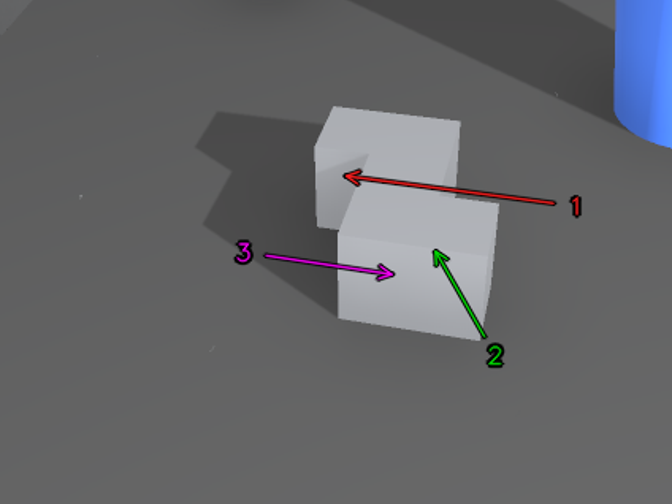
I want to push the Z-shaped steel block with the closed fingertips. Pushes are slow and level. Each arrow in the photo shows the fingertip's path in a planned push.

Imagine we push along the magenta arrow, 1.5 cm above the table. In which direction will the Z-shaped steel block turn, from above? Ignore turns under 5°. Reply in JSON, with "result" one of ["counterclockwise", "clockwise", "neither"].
{"result": "counterclockwise"}

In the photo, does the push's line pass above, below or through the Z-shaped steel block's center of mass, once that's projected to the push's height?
Below it

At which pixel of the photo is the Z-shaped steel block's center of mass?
[401, 215]

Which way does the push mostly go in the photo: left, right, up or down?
right
